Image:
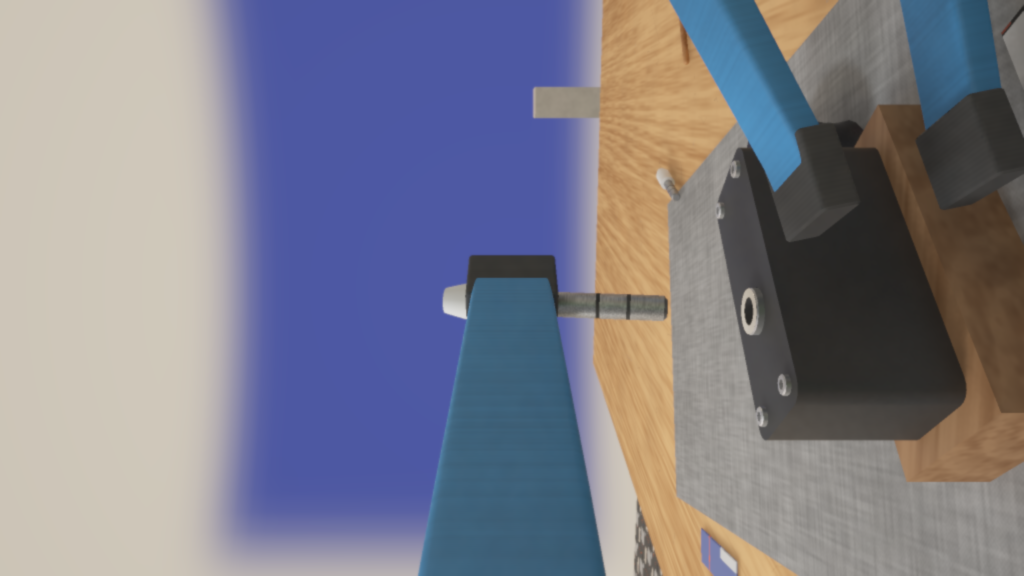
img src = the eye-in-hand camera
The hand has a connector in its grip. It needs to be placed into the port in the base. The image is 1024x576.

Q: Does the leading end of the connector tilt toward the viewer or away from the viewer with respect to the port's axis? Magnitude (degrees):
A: Toward, 9 deg
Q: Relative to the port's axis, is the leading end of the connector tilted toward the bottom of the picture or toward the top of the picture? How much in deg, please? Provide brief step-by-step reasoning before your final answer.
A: Leading end at (667, 308)
50 mm back along its center line: (468, 301)
If it were straight, that would be at (464, 308)
The difference has a component of 7.4 px toward the top of the picture
At about 3.98 px/mm, that's 7.4 / 3.98 = 1.9 mm
Its tail end leans asin(1.9 / 50) = 2° that way, so its leading end points toward the bottom of the picture
Answer: Down, 2 deg
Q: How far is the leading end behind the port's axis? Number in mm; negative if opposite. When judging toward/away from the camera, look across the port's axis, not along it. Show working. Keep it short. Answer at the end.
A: Leading end at (667, 308), port at (748, 311)
Gap along the axis ≈ 21.0 mm
Pushed straight in, it lands at (752, 308)
Its miss has a component of 3.8 px toward the viewer
Scale that way ≈ 1.32 px/mm
Offset = 3.8 / 1.32 = 2.9 mm
Answer: -2.9
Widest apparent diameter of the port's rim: 28 px
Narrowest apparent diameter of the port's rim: 9 px
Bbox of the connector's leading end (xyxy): [666, 299, 668, 317]
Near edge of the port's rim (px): (753, 311)
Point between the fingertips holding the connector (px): (512, 297)
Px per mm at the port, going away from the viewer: 1.3
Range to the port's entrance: 19.2 cm
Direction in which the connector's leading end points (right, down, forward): [0.99, 0.03, -0.15]
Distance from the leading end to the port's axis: 3.0 mm
